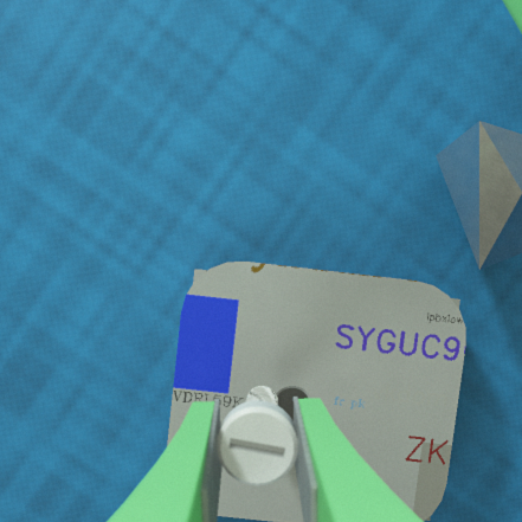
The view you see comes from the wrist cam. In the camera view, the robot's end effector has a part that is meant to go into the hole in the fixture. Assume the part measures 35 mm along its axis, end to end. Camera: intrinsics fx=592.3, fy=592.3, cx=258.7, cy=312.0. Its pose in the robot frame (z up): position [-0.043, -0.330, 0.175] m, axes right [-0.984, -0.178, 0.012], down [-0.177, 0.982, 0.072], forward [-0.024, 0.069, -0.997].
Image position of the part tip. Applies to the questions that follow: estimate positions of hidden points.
(262, 401)
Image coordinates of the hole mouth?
(292, 406)
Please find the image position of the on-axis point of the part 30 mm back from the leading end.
(258, 439)
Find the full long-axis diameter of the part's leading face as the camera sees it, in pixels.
31 px
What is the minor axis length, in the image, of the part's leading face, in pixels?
30 px
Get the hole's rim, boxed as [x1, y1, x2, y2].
[274, 388, 310, 424]
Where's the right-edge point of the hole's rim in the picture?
(310, 406)
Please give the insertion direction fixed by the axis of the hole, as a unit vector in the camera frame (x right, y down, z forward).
[-0.01, -0.07, 1.00]
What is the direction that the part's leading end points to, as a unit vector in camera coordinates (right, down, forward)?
[0.03, -0.10, 0.99]
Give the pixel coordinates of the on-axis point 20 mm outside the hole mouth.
(298, 426)
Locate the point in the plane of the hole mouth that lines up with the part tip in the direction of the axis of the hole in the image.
(261, 394)
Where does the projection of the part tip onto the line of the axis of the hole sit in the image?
(294, 414)
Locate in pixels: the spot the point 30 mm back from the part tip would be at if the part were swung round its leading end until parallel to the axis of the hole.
(264, 435)
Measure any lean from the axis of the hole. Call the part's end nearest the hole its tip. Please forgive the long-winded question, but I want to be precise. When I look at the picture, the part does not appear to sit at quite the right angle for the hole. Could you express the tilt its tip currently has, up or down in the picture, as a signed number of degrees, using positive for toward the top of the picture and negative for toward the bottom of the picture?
+2°
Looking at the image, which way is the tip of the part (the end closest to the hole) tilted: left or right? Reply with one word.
right
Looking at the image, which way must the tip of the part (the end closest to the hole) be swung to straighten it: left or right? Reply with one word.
left
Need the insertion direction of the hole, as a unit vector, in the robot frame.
[0.00, 0.00, -1.00]
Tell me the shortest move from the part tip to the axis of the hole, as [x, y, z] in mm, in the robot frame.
[-8.4, 1.8, 0.0]
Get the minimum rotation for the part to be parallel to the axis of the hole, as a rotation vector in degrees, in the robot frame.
[2, -2, 0]
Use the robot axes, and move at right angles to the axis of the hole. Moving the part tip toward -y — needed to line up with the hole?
no
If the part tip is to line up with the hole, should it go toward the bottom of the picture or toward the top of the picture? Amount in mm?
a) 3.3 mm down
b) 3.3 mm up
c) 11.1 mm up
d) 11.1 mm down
a
